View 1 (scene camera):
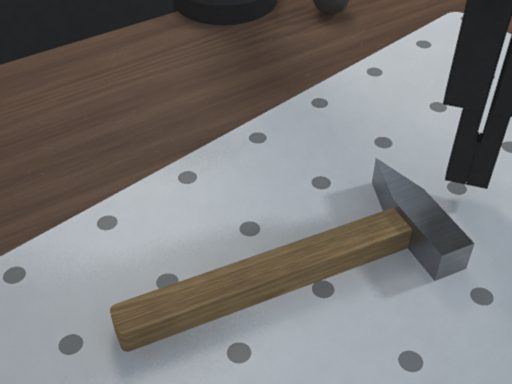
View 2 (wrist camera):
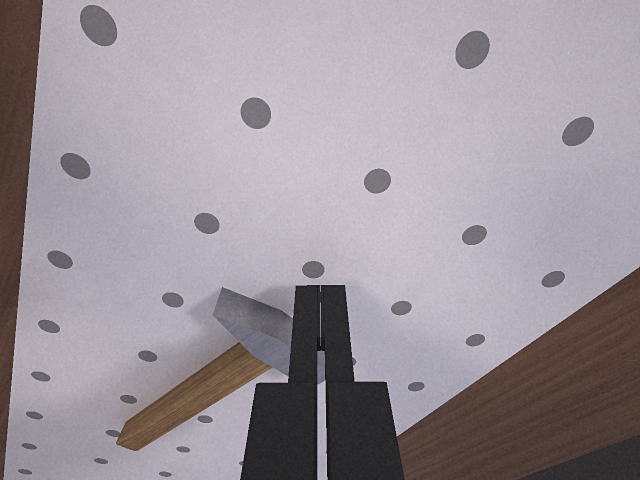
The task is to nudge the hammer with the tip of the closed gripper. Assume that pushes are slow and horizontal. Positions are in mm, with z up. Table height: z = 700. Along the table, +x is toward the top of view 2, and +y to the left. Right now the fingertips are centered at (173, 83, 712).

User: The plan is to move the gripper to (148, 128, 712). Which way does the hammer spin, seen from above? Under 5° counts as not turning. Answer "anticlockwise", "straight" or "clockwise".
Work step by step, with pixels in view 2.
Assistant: The push goes from (320, 292) to (237, 326).
In view 2, it goes mostly left.
The center of mass is at (271, 350).
The push's line passes above the center of mass.
Pushing left, above the center of mass, turns it counterclockwise.
Answer: anticlockwise

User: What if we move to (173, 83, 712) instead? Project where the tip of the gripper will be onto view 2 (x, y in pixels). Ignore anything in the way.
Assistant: (320, 292)

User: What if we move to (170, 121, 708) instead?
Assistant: (247, 292)
